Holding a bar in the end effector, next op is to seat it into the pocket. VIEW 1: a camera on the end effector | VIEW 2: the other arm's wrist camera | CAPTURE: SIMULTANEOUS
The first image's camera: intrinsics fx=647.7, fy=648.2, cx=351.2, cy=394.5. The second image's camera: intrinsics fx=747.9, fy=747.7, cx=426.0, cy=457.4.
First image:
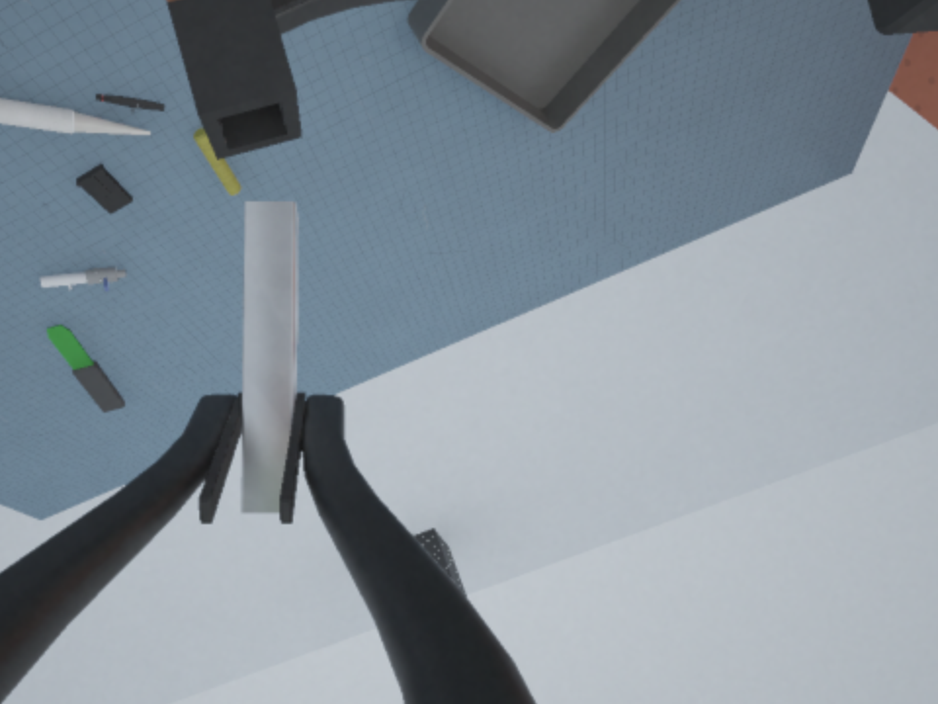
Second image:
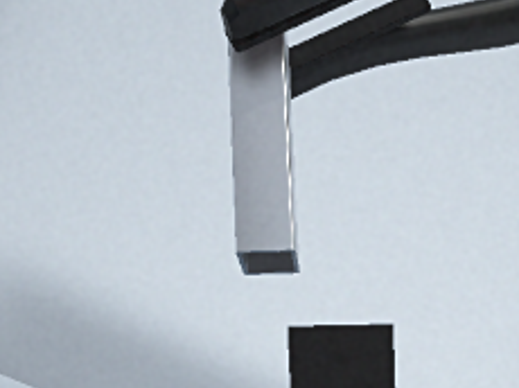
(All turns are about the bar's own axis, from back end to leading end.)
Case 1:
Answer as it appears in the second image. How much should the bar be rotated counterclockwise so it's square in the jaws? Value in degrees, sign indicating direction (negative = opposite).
0

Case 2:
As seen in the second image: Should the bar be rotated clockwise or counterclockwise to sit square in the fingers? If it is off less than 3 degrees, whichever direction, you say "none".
none

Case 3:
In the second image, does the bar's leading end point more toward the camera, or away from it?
Toward
